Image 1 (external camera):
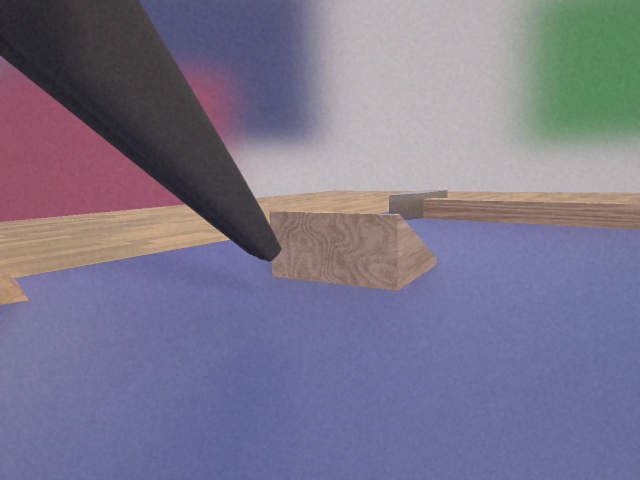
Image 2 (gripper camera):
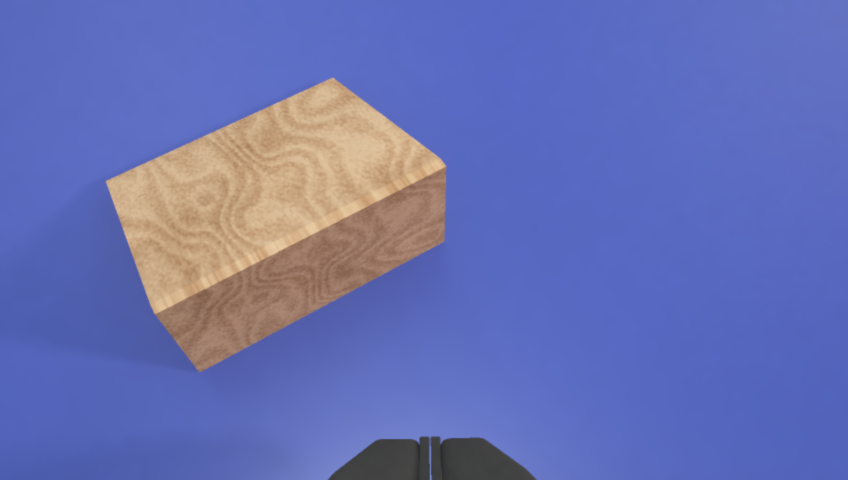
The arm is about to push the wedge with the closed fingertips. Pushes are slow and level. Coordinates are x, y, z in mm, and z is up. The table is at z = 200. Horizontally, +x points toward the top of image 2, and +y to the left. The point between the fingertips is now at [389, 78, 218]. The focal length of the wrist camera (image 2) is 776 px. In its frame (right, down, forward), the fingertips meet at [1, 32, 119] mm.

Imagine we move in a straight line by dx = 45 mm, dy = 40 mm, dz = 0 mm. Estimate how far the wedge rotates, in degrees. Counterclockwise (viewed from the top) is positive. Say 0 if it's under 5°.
-37
